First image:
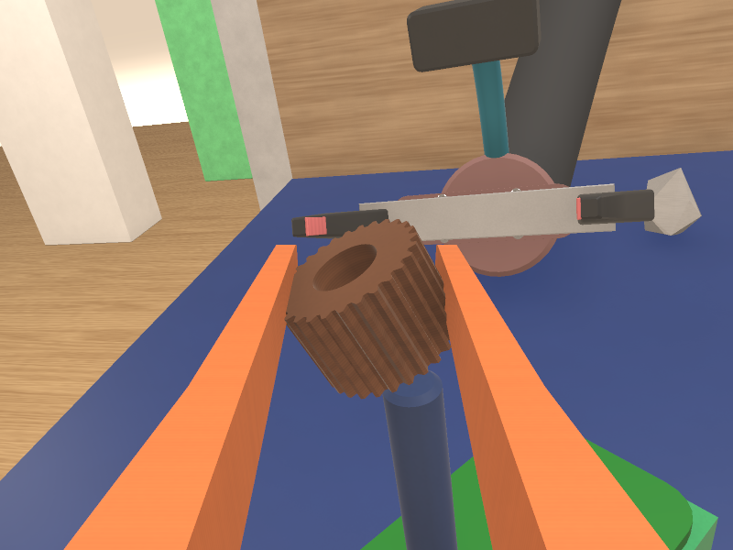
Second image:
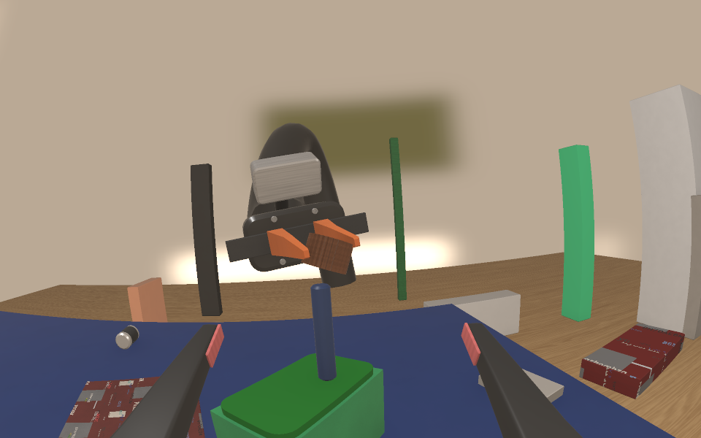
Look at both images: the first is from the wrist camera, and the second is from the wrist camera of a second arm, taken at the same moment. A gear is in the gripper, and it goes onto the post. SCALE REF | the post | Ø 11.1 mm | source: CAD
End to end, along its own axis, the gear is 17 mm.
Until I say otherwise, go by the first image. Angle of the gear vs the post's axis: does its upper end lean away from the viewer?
no
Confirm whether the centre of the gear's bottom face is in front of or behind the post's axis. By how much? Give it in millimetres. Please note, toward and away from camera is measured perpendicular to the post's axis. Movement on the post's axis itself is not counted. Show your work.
The first image: leading end at [391, 341], post at [411, 381]
The second image: leading end at [323, 268], post at [320, 284]
Let g be the gap along the axis, d the offset away from the first image's camera, and s the offset to the right in the first image
s ≈ -2.5 mm
In the first image it looks 7.2 mm out along the axis: 0.78 g + 0.62 d + 0.01 s = 7.2
In the second image it looks 9.0 mm out along the axis: 0.98 g - 0.2 d - 0.05 s = 9.0
Solving: g = 9.1 mm, d = 0.2 mm
So: behind, 0.2 mm
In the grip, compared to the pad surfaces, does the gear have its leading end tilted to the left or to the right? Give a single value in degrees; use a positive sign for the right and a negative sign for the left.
28
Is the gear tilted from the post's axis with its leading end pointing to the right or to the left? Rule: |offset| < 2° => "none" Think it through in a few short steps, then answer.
Leading end at [391, 341]
10 mm back along its center line: [364, 298]
If it were straight, that would be at [384, 292]
The difference has a component of 20.8 px to the left
At about 5.97 px/mm, that's 20.8 / 5.97 = 3.5 mm
Its upper end leans asin(3.5 / 10) = 20° that way, so its leading end points to the right
So: right
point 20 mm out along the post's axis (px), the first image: [399, 285]
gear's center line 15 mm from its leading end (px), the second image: [330, 242]
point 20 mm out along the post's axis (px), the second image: [317, 249]
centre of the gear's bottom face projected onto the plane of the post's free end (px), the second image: [324, 284]
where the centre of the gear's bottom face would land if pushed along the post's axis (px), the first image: [397, 382]
